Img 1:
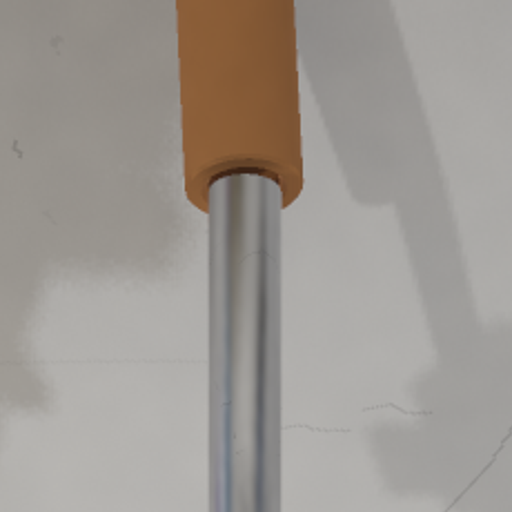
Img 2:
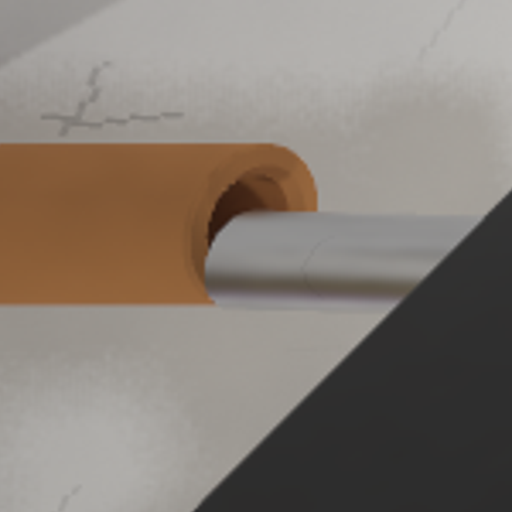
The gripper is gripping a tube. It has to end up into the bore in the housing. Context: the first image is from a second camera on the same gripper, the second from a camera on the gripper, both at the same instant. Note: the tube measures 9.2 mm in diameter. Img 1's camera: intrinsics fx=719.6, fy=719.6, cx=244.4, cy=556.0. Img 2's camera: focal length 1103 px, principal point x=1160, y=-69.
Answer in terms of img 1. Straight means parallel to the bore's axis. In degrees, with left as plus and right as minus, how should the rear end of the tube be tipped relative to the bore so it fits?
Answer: -3°

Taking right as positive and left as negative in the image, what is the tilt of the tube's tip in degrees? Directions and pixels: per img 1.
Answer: 3°

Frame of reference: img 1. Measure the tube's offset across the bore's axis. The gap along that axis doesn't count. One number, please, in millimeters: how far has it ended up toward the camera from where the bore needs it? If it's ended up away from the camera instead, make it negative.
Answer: +5.8 mm

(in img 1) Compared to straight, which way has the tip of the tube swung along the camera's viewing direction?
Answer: Toward the camera

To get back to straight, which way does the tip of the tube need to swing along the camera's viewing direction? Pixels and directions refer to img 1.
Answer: Away from the camera
